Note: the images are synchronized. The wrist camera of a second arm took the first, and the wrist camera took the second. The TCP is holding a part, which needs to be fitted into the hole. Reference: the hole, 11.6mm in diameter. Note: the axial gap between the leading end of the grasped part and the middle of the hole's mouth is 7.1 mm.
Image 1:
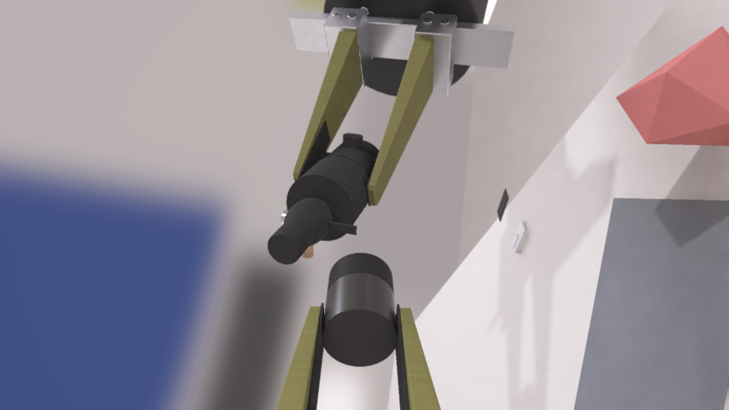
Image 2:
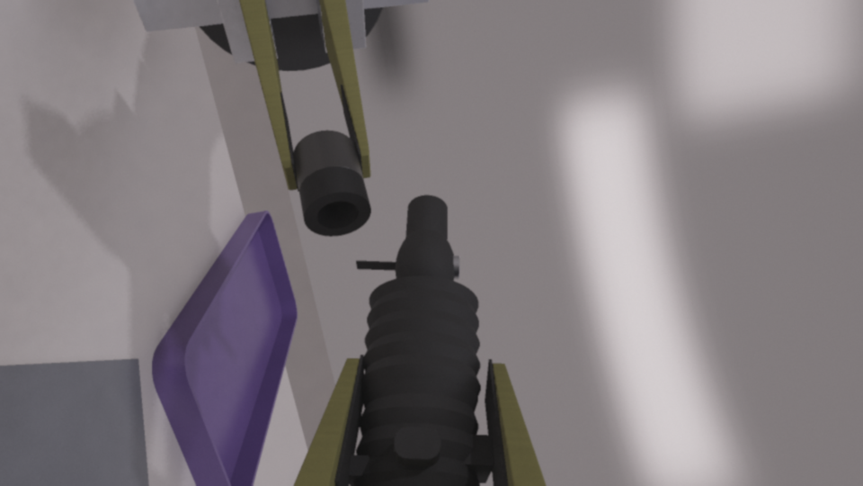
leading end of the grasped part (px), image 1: [283, 249]
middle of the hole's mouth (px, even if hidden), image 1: [360, 279]
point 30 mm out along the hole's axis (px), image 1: [361, 229]
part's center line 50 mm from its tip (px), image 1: [338, 187]
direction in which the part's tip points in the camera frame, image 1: [-0.29, 0.40, -0.87]
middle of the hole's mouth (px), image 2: [338, 215]
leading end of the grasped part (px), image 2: [427, 207]
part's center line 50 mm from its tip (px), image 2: [420, 386]
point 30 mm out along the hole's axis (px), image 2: [357, 307]
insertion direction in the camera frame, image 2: [-0.26, -0.78, 0.57]
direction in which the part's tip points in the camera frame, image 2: [0.03, -0.81, 0.58]
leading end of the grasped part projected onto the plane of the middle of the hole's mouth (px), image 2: [421, 188]
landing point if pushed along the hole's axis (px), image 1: [278, 263]
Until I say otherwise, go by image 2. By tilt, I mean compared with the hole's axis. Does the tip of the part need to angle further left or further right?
Further left
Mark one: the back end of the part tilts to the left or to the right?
left
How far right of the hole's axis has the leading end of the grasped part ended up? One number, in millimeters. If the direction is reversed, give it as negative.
24.3
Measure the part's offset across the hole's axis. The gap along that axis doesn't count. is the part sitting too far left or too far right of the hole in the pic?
too far right
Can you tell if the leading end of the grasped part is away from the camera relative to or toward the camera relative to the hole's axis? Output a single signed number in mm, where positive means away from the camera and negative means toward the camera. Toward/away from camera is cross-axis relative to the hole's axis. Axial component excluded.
-2.0
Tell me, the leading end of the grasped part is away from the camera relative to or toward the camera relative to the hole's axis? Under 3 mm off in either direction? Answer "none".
none
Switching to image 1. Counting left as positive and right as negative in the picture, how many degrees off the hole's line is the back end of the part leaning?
-16.5°
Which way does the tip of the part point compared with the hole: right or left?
Left
